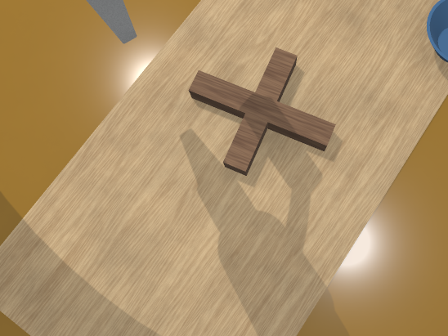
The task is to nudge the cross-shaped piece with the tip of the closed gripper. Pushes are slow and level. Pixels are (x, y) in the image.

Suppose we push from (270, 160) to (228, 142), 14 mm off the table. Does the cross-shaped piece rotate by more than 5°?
Yes.
